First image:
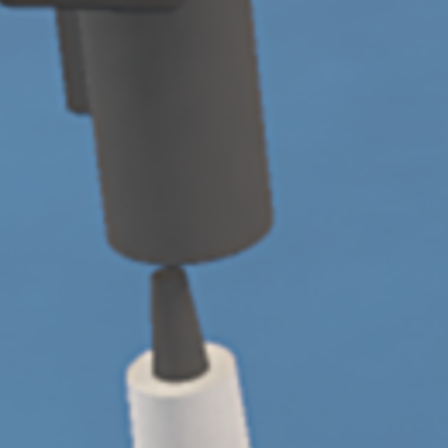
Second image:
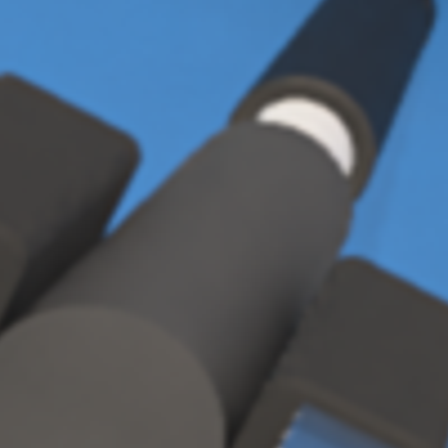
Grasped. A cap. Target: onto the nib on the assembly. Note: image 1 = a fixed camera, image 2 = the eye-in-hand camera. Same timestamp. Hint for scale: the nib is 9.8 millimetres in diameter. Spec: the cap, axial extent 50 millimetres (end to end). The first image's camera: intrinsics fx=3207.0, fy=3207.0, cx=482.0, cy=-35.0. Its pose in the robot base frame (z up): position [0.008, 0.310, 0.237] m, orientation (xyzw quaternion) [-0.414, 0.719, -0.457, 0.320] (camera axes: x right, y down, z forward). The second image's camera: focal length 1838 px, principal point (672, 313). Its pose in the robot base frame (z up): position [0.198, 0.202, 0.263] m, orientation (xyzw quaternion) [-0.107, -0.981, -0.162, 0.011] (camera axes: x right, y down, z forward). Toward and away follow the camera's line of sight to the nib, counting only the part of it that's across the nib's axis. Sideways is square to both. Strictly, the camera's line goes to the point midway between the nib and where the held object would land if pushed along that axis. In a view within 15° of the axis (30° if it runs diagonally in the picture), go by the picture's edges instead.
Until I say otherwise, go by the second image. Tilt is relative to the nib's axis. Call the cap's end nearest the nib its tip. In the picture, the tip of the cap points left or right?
right
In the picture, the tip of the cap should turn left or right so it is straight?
left
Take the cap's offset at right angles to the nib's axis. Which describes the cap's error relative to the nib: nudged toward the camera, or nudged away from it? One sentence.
It's nudged toward the camera.
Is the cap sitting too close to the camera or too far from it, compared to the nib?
Too close
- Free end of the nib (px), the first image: (168, 273)
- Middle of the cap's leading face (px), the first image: (190, 230)
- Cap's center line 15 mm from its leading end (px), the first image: (171, 59)
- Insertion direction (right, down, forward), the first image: [0.08, 0.92, 0.38]
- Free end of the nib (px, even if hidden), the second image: (260, 216)
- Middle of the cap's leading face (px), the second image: (267, 204)
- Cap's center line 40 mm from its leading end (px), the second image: (140, 369)
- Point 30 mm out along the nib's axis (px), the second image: (189, 337)
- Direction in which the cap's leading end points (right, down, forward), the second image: [-0.03, -0.30, 0.95]
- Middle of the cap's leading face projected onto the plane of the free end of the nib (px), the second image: (274, 191)
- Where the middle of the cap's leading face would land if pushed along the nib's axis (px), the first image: (196, 275)
